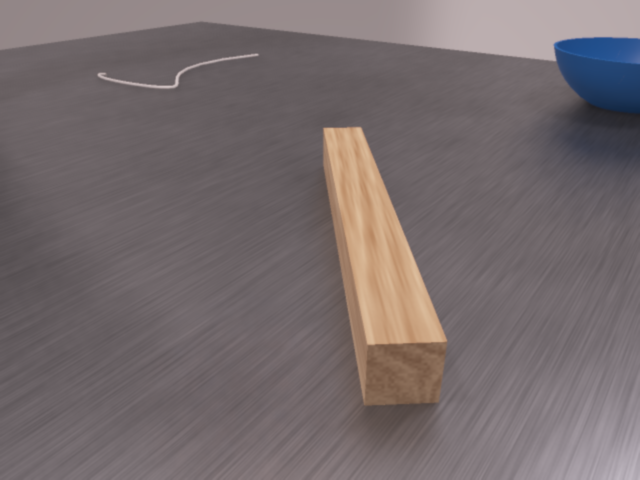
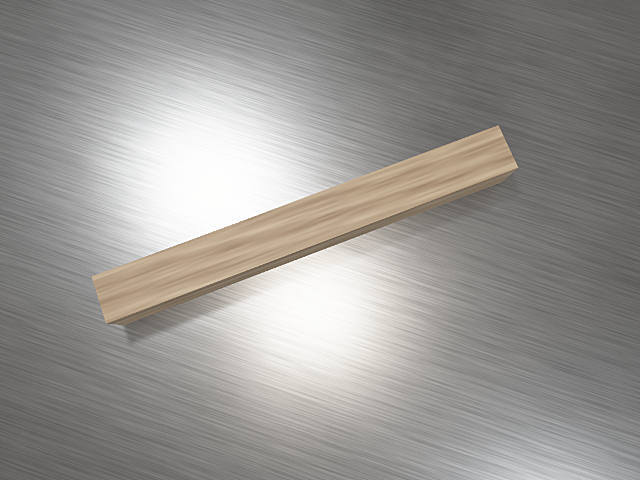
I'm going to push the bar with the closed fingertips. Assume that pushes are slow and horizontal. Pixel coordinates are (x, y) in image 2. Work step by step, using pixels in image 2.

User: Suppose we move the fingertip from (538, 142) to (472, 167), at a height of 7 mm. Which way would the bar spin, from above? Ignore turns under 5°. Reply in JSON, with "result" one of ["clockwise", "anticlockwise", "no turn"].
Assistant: Center of mass: (309, 226)
The line of the push goes through the center of mass.
That leaves almost no lever to turn it.
Answer: {"result": "no turn"}
